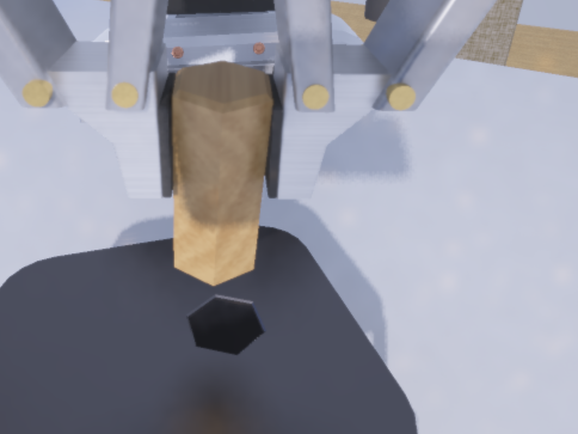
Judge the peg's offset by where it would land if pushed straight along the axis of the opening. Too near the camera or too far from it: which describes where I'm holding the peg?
Too near the camera.

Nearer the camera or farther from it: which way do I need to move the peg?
Farther from it.

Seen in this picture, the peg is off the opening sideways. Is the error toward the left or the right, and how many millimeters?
Toward the left, 3 mm

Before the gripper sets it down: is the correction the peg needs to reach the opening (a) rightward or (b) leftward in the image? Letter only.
a

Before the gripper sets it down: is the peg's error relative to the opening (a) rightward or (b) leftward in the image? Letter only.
b

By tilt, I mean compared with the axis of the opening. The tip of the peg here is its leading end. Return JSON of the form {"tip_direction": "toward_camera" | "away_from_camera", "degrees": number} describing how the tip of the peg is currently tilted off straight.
{"tip_direction": "away_from_camera", "degrees": 7}

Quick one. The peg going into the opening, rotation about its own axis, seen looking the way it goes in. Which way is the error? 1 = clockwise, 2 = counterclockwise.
1

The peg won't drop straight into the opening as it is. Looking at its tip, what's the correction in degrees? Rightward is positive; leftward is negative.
+2°

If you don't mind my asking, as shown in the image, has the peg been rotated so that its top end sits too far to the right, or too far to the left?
Its top end sits 2° too far to the right.

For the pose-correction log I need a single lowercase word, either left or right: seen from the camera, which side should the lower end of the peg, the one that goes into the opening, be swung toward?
right
